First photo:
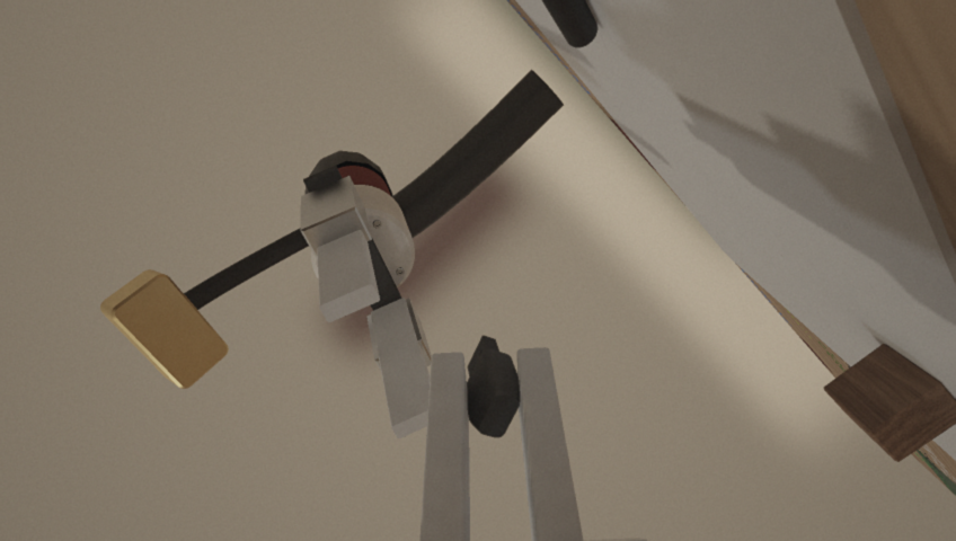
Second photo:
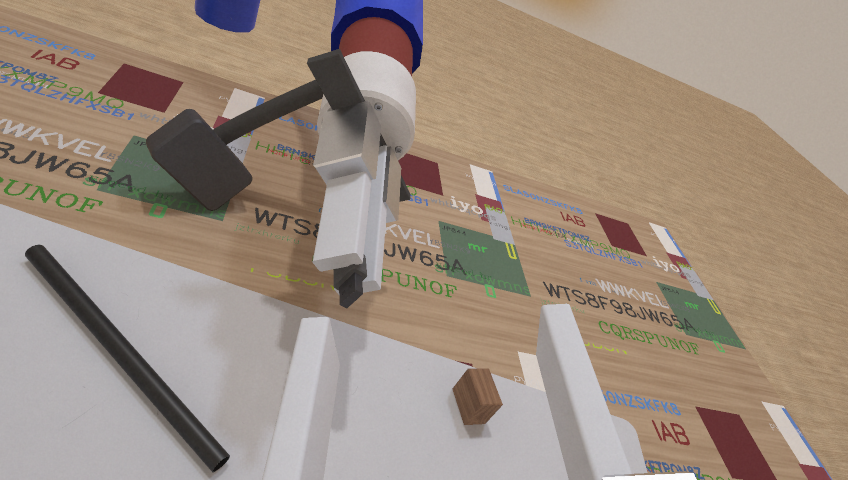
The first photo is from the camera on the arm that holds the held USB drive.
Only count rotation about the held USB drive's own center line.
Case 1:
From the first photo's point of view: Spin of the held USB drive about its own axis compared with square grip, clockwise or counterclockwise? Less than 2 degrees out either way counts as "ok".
Clockwise
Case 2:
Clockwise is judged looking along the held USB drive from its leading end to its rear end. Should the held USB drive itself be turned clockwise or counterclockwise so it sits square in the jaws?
Clockwise
